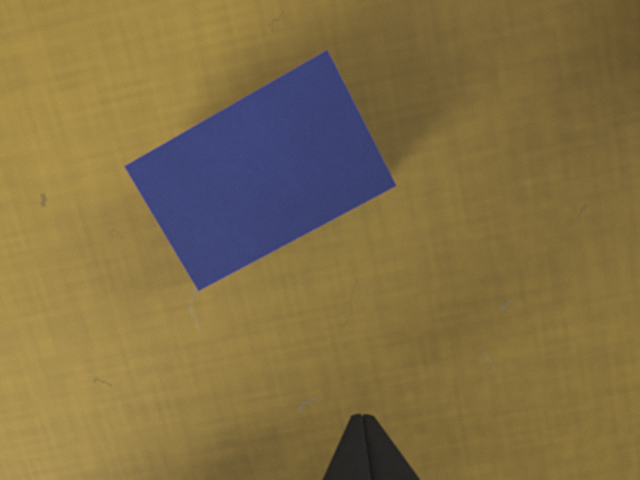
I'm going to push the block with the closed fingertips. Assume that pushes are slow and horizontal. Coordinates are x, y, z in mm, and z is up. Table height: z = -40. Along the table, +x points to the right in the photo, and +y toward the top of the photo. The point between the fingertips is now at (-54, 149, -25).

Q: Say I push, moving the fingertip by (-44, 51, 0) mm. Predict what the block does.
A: It slides, and turns clockwise by about 30° (seen from above).

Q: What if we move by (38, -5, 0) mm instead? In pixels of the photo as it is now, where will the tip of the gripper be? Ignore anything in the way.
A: (514, 441)

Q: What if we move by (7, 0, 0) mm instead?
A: (389, 421)

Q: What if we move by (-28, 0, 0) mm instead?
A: (252, 419)

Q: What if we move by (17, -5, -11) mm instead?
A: (420, 415)
